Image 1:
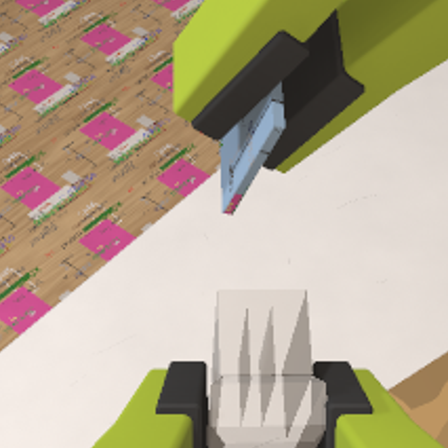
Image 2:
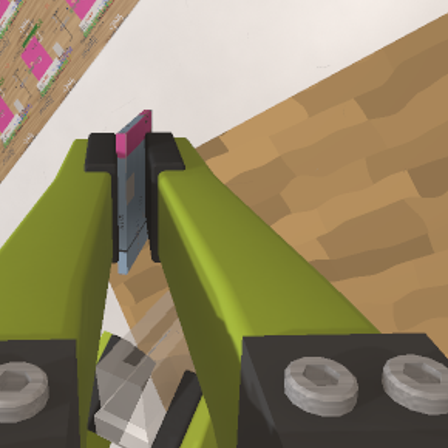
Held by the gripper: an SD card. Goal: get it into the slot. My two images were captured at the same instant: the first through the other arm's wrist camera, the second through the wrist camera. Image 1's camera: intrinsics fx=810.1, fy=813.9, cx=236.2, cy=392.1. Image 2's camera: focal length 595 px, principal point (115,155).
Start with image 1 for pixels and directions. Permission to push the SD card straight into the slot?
Not yet. Tilt the SD card's rear end 7.6 degrees nearer to the camera, pivoting on its leading end. Roll it 19.0 degrees clockwise, as seen from its rear end. Shift the SD card 1.1 mm to the left and 5.7 mm further from the camera. Then slide it straight in.
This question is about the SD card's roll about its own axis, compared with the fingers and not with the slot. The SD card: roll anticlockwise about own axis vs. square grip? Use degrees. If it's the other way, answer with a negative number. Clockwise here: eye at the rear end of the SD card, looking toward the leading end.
-17.0
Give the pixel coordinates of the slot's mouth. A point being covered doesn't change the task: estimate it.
(253,335)
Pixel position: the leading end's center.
(251,173)
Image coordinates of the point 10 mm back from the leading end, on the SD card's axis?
(249,131)
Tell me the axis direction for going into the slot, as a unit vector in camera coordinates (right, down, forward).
[0.04, 0.95, -0.32]
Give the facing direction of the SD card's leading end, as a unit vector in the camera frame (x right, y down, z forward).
[0.04, 0.89, -0.45]
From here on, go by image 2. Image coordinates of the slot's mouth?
(156,333)
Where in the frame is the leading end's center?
(136,251)
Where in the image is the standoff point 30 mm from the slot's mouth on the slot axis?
(146,234)
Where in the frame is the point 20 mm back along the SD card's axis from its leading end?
(135,171)
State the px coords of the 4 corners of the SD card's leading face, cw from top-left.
(144,231), (152,231), (127,275), (117,274)
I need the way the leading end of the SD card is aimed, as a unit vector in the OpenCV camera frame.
[0.02, 0.96, 0.29]
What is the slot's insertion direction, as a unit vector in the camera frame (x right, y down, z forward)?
[0.10, 0.92, 0.38]
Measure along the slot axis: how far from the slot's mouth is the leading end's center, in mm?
28.7 mm
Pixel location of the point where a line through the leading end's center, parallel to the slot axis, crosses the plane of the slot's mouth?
(146,347)
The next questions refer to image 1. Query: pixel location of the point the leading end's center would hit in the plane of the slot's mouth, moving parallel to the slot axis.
(259,321)
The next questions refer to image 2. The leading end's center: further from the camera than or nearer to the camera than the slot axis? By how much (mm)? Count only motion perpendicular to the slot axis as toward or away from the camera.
5.0 mm nearer
